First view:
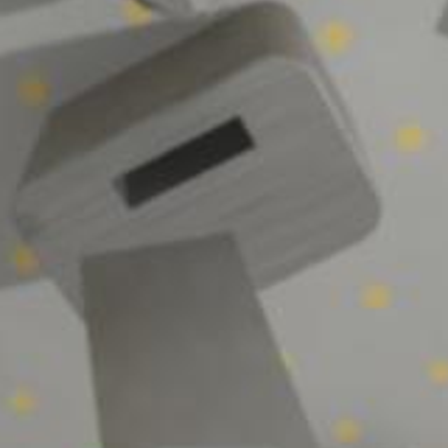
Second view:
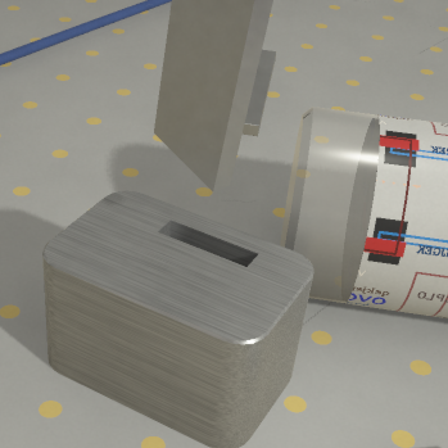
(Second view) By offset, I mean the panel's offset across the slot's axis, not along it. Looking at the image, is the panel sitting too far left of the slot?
Yes

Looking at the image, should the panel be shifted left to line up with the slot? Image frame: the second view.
No

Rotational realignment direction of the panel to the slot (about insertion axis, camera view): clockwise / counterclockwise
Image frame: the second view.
counterclockwise

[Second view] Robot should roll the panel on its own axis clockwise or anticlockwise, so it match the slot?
anticlockwise

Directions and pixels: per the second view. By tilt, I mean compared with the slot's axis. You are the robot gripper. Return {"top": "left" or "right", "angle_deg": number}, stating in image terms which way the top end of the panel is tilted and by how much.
{"top": "right", "angle_deg": 5}

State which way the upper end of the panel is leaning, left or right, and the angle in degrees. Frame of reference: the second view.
Right, 5 degrees

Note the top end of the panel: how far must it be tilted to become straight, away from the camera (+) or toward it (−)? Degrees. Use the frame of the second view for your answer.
8°
